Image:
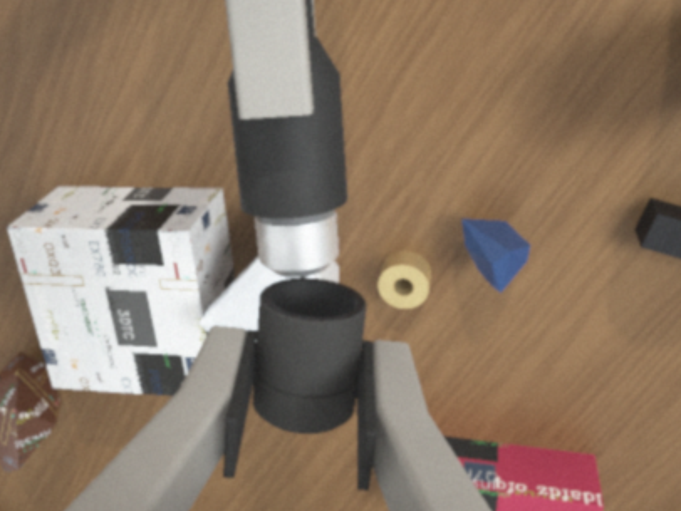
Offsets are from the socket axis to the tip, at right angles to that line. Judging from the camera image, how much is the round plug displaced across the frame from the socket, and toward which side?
3.2 mm toward the left
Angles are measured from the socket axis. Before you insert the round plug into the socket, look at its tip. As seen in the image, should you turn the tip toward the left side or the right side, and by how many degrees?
The left side, 9 degrees
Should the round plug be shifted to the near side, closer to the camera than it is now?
Yes
